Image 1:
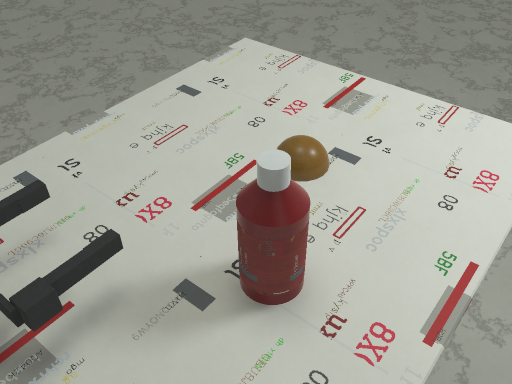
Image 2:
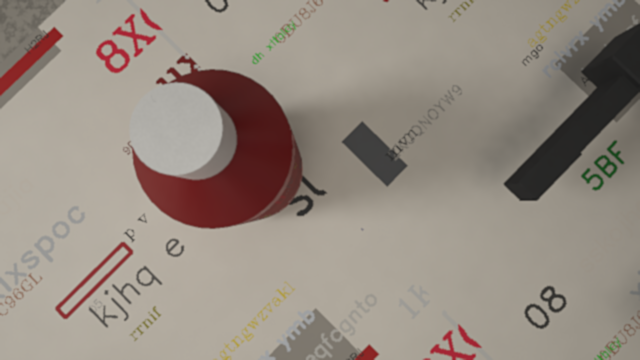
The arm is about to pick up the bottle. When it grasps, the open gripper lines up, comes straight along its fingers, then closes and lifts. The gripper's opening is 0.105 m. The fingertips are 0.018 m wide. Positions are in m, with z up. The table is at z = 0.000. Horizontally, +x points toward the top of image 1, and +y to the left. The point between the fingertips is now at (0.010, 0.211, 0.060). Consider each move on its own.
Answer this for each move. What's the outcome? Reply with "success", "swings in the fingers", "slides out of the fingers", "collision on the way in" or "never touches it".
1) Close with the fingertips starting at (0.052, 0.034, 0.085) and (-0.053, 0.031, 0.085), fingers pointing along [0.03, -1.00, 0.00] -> collision on the way in
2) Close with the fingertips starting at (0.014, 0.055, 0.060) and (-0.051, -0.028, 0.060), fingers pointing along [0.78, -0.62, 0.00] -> success
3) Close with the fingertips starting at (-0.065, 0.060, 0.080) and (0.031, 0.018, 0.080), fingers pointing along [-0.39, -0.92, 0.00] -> slides out of the fingers
